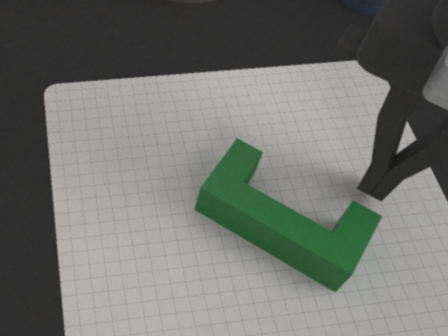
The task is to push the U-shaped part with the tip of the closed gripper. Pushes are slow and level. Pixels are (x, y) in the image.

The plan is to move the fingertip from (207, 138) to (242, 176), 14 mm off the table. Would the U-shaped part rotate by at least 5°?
No.
